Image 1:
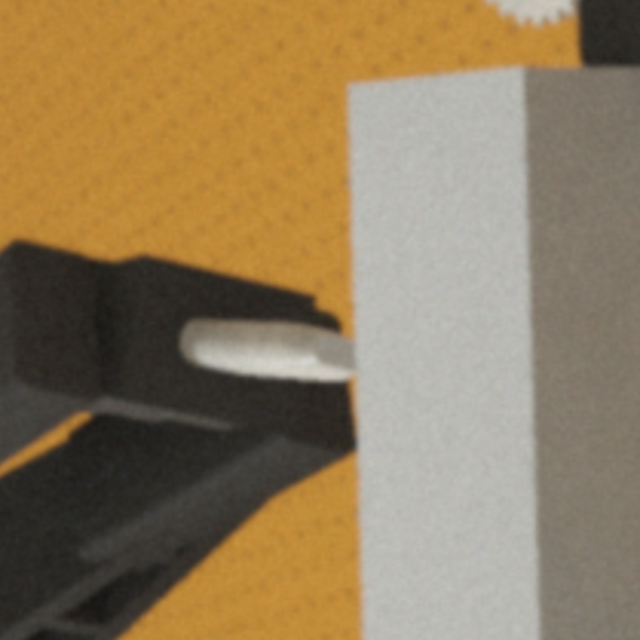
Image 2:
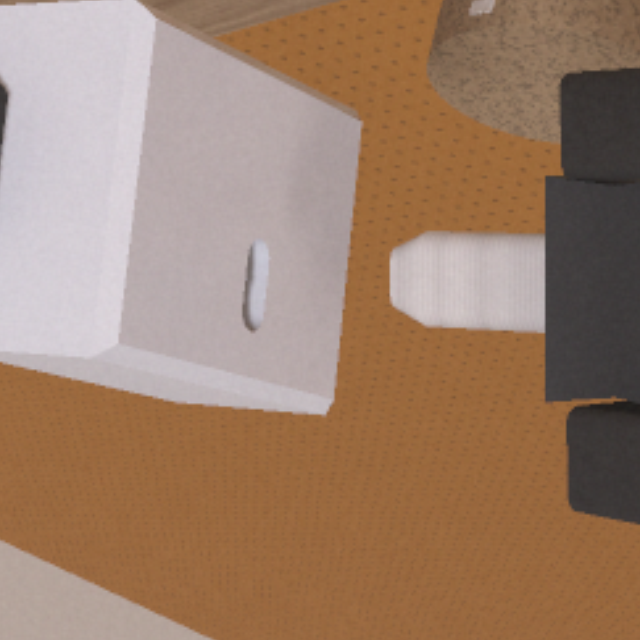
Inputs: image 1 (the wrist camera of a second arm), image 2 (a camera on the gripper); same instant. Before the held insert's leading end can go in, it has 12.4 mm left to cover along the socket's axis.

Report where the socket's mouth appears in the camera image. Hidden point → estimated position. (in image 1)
(453, 349)

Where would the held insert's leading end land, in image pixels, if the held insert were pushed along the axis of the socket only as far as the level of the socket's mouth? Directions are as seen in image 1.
(465, 360)

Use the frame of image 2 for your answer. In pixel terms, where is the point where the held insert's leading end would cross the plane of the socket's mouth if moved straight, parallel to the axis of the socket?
(252, 271)

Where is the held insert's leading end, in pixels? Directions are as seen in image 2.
(396, 277)

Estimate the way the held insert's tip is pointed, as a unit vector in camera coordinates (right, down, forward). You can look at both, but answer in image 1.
[0.41, -0.02, -0.91]

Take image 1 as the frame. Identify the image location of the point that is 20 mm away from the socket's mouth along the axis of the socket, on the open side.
(261, 339)

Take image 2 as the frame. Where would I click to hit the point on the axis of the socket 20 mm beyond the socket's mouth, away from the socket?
(494, 295)

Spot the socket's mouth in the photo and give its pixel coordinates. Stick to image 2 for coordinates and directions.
(255, 285)

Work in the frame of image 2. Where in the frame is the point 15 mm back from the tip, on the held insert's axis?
(591, 285)

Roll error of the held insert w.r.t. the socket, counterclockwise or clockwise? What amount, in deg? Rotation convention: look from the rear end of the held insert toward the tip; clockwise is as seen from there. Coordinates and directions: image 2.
Counterclockwise, 13 degrees

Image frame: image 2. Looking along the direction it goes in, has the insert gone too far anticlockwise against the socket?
Yes

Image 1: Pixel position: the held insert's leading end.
(340, 353)

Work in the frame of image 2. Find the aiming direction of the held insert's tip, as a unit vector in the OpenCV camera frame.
[-0.77, -0.01, 0.63]

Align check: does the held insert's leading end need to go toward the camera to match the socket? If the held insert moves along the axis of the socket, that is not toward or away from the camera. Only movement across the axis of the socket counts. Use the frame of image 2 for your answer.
No

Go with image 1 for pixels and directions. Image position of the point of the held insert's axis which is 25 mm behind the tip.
(135, 341)
